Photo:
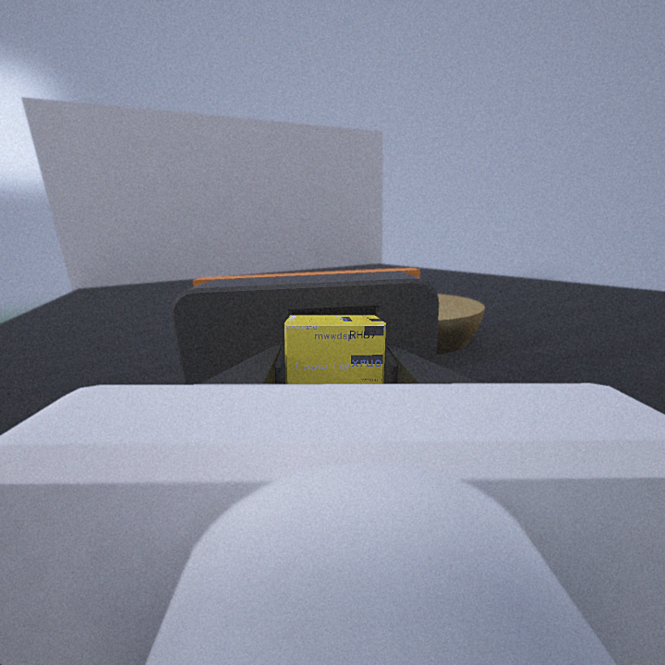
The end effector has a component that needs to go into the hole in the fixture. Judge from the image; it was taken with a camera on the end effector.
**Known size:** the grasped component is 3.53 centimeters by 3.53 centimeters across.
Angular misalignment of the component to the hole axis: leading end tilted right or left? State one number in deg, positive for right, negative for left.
-1

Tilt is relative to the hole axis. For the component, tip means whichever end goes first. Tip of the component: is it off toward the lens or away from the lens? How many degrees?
Away from the lens, 6°

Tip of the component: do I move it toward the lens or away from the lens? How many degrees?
Toward the lens, 6°

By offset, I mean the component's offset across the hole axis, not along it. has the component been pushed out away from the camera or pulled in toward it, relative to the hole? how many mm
pulled in toward the camera, 3.3 mm

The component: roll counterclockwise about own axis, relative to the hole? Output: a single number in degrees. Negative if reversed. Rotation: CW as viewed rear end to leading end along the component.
-3

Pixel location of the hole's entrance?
[335, 351]

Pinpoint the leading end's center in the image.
[332, 356]

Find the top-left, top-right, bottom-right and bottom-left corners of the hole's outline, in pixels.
[292, 313], [376, 309], [376, 386], [297, 390]

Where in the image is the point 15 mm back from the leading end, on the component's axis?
[333, 366]

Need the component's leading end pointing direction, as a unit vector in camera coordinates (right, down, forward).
[-0.03, -0.18, 0.98]

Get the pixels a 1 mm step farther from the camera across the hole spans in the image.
2.0

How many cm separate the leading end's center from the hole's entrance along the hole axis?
1.51 cm

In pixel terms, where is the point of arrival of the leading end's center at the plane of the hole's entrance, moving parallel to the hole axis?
[330, 345]

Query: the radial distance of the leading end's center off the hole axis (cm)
0.38
